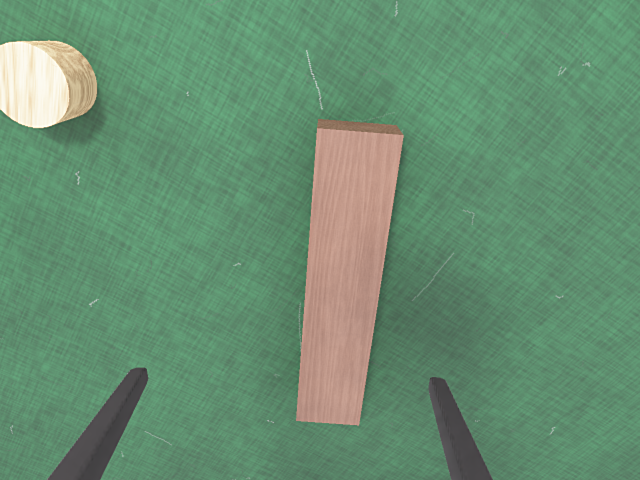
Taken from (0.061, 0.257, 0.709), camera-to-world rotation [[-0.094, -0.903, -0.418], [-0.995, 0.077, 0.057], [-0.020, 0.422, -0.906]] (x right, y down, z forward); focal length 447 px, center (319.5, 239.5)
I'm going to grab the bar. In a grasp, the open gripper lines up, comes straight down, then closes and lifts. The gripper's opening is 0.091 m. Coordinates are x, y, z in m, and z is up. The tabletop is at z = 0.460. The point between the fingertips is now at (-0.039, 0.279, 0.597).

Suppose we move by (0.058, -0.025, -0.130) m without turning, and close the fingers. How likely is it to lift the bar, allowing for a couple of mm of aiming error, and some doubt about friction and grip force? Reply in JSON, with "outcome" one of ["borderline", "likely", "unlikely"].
{"outcome": "borderline"}
